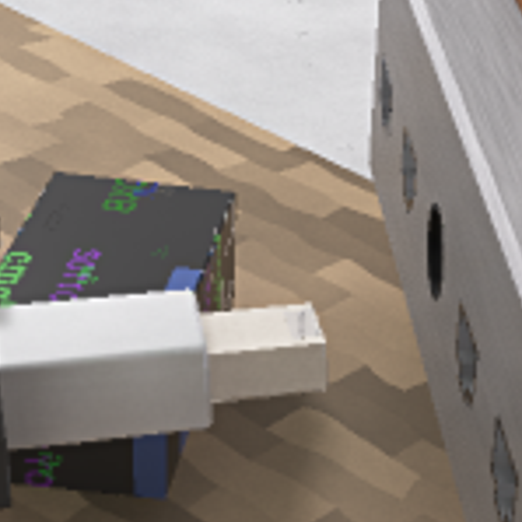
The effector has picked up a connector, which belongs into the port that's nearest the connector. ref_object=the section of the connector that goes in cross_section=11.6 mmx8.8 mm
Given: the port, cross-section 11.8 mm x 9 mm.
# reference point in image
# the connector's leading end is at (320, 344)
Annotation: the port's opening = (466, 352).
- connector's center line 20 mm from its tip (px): (163, 360)
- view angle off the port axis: 79°
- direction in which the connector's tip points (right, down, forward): [0.95, -0.10, 0.28]
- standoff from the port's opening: 20 mm
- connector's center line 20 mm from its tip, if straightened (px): (162, 347)
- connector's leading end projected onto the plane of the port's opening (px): (467, 342)
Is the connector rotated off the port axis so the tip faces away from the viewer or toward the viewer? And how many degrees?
away, 1°
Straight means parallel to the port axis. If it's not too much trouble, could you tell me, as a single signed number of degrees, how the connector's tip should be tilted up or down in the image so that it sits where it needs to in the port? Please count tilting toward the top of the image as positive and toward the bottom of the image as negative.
-5°
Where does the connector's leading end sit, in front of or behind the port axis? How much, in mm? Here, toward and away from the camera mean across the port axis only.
Hard to tell from this view: somewhere between 9 mm in front and 2 mm behind. I'd look again from closer, or from another side.
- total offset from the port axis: 2 mm
